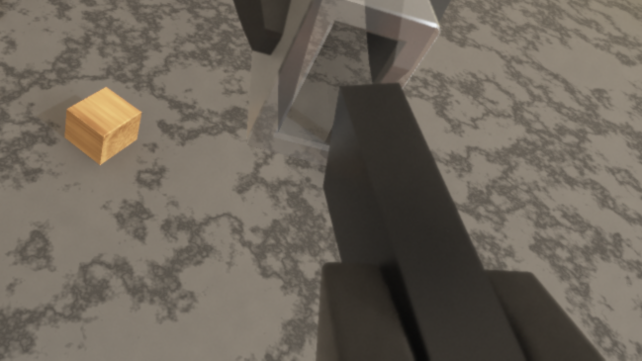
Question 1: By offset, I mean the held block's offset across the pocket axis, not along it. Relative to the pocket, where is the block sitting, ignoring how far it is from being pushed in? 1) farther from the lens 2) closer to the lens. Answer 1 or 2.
1

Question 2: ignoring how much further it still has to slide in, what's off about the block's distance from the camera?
it's too far

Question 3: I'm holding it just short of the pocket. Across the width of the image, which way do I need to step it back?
To the left.

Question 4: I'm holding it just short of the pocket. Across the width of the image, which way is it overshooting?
To the right.

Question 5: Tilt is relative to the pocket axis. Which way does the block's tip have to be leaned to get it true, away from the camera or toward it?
Away

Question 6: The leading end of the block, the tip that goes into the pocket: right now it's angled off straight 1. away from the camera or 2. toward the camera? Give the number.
2

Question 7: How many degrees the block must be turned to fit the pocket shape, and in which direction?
17° clockwise

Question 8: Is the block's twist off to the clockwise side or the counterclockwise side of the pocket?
counterclockwise

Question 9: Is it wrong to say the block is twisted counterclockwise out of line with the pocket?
No

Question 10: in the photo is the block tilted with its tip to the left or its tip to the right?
left

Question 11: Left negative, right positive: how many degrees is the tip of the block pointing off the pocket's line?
-8°

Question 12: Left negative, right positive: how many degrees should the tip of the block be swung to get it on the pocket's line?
8°
